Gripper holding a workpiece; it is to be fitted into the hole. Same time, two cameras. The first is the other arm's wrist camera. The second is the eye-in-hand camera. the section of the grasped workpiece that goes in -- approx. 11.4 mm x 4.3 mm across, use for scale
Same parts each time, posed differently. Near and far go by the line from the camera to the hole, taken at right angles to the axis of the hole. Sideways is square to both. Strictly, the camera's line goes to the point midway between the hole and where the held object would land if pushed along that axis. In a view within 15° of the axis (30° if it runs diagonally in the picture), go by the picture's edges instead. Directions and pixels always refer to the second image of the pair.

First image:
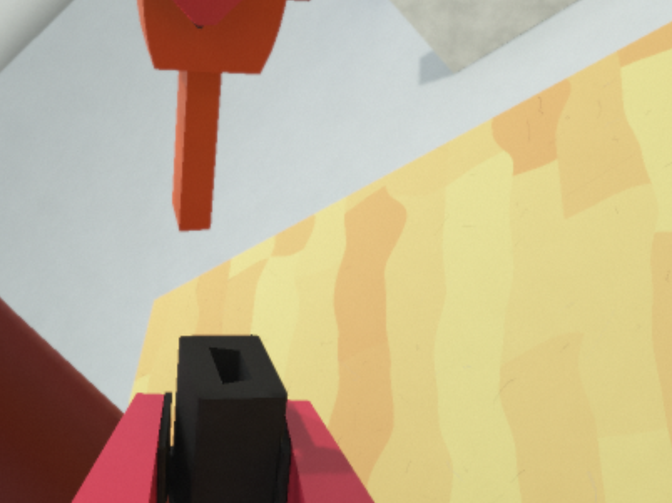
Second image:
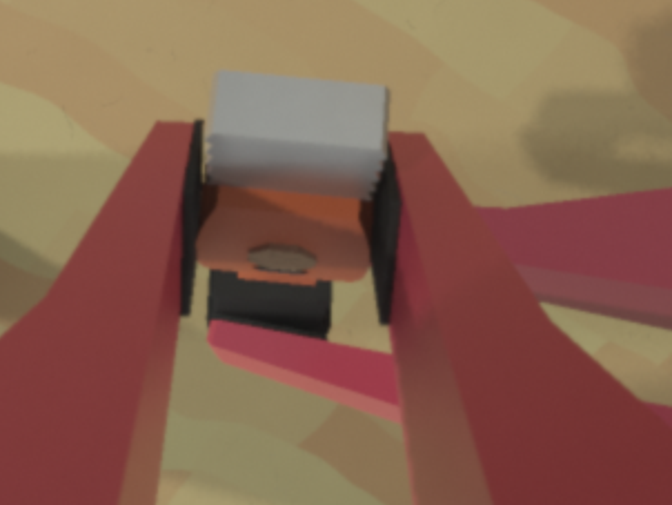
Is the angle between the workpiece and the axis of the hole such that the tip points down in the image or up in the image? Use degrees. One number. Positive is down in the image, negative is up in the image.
0
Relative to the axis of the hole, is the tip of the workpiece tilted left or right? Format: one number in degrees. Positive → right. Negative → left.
0

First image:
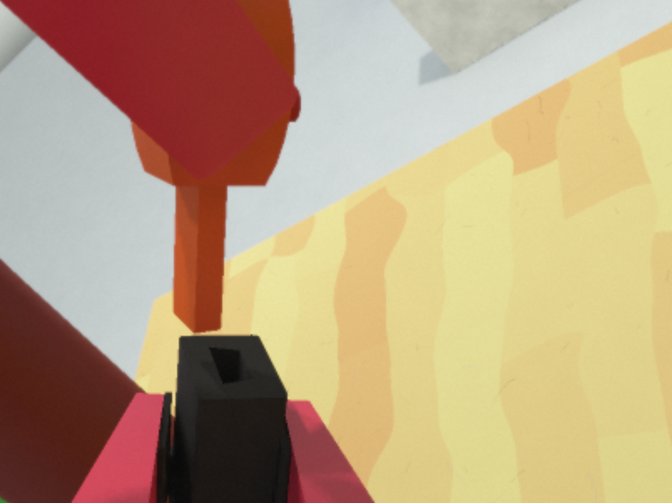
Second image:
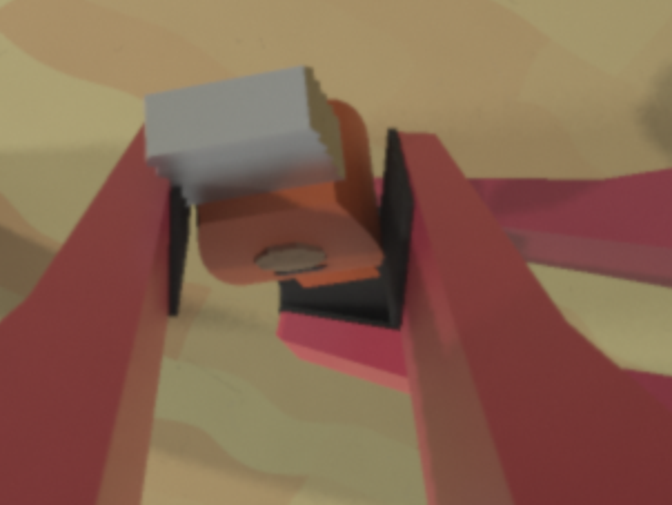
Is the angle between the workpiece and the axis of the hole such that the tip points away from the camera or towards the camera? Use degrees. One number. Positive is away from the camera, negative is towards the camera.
-1
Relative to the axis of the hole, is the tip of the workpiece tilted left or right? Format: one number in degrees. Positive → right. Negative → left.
9

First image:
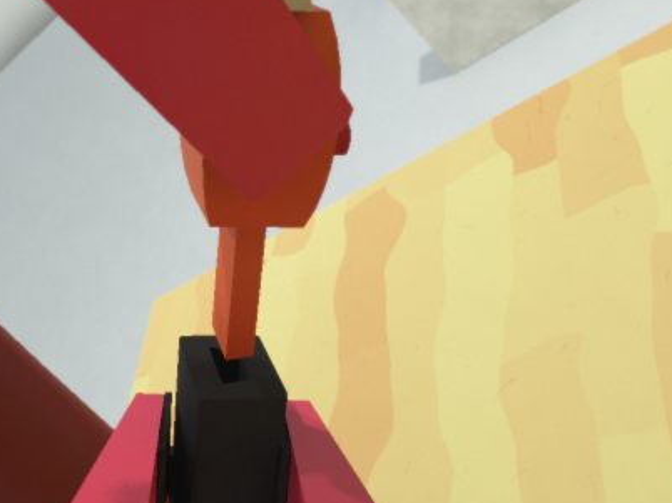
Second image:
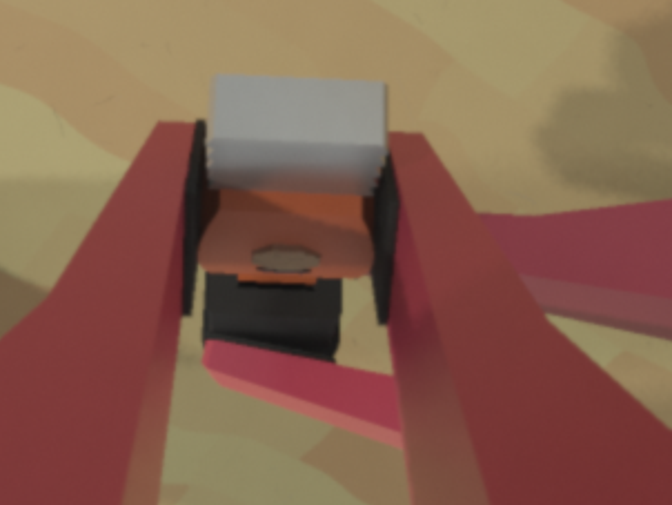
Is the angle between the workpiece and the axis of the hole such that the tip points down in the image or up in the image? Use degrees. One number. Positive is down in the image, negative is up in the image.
0
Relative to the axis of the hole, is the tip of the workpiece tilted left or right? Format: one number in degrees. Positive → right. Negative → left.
0

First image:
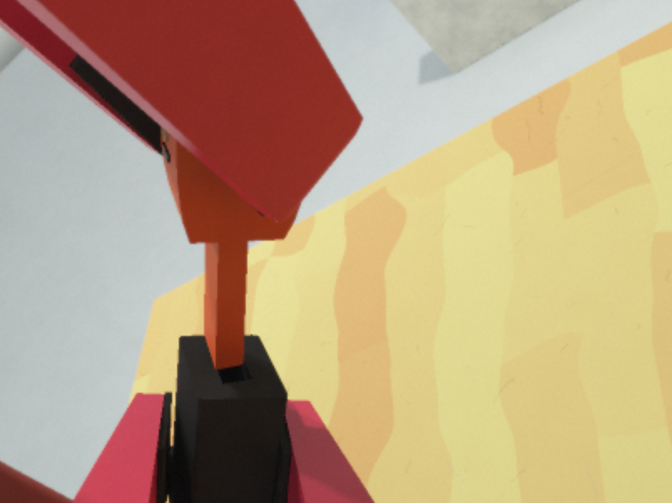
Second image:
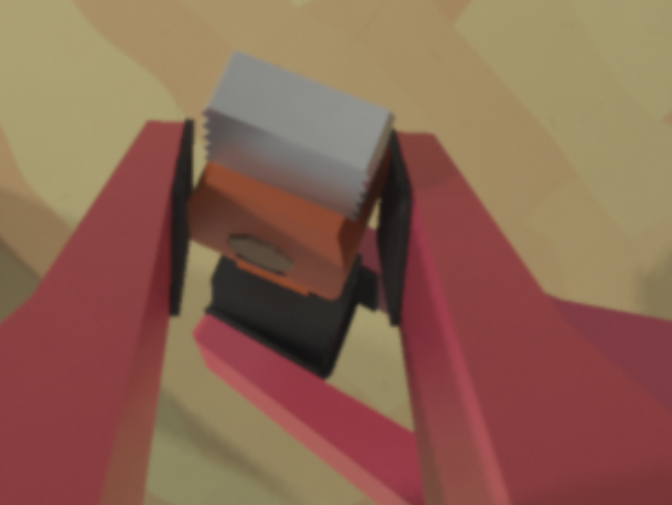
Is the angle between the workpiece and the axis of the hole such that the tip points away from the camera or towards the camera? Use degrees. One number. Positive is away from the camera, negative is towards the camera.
4
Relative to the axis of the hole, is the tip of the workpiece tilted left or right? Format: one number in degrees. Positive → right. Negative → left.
-1

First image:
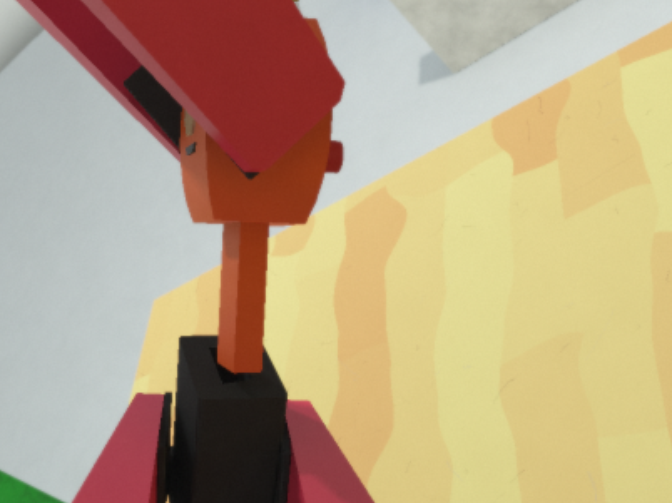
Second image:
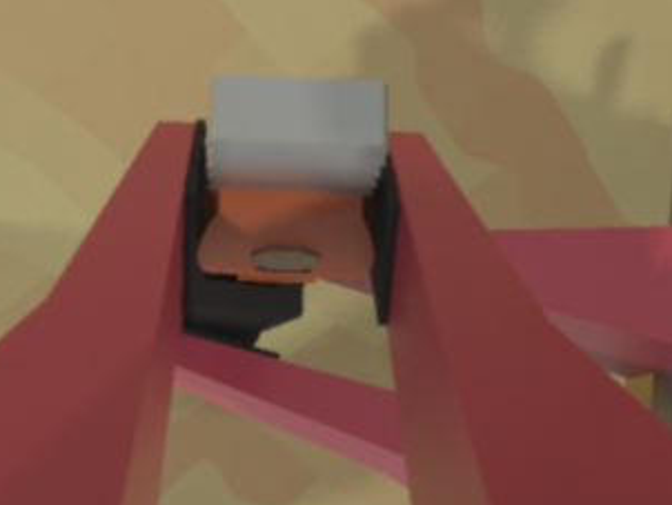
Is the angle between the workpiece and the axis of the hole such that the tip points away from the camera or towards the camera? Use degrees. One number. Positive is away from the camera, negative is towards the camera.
16
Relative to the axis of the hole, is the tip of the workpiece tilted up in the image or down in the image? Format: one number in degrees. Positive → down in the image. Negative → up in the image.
13
